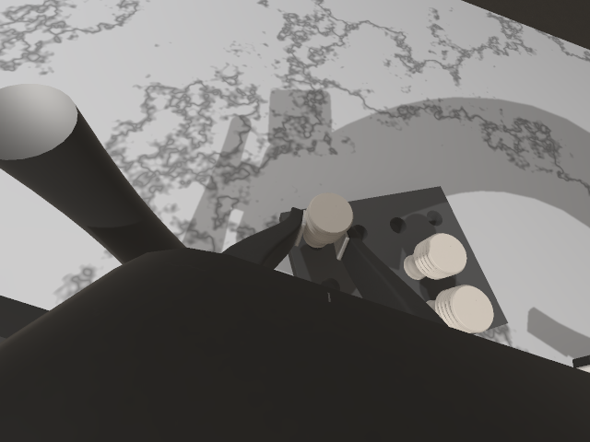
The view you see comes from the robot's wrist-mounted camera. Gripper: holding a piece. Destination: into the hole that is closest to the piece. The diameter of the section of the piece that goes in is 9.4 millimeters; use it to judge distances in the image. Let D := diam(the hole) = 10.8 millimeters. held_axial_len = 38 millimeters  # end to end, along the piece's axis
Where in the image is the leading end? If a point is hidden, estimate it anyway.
[313, 240]
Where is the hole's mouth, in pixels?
[316, 241]
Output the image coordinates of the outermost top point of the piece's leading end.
[312, 234]
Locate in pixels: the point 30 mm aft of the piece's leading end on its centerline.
[327, 218]
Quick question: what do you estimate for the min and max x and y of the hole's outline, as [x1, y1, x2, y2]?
[307, 232, 325, 250]
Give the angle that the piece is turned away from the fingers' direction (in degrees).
41 degrees
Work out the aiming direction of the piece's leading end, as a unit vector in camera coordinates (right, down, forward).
[-0.16, 0.39, 0.90]
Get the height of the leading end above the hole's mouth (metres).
0.0001 m
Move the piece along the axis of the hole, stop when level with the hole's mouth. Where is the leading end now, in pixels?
[312, 240]
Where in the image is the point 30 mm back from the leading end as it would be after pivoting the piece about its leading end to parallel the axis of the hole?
[327, 218]
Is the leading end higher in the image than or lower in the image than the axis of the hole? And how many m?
higher, 0.0006 m
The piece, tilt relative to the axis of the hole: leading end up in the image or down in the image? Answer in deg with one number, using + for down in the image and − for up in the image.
0
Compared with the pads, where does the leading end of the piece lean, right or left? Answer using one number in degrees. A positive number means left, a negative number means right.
0
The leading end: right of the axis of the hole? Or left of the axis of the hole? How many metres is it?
left, 0.0021 m
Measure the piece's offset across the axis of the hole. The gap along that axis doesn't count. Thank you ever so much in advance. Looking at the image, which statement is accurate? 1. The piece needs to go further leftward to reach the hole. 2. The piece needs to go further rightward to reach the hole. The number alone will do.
2
